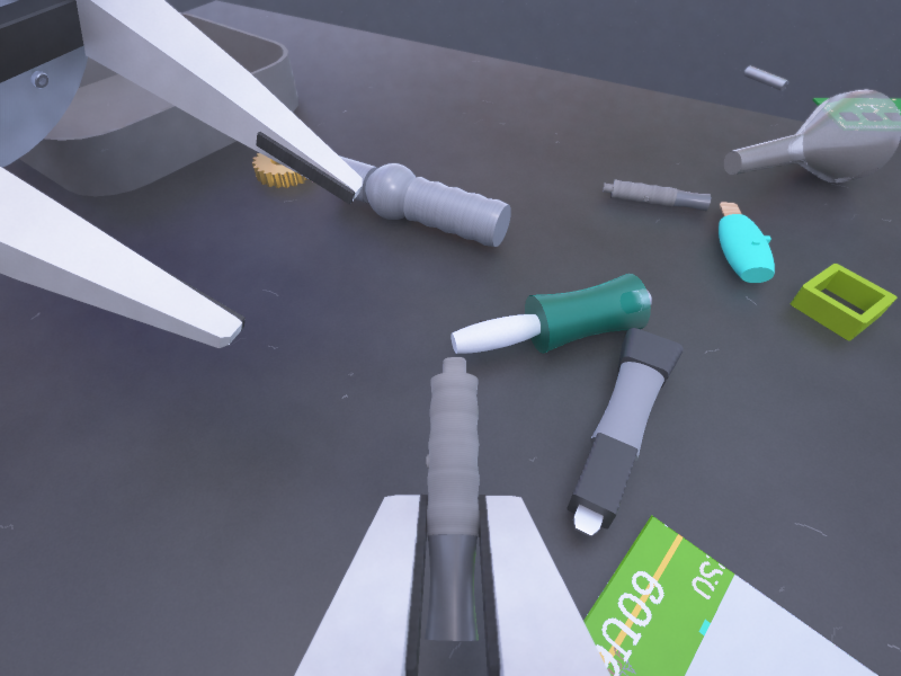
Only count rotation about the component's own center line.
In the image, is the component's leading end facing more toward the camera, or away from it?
Away
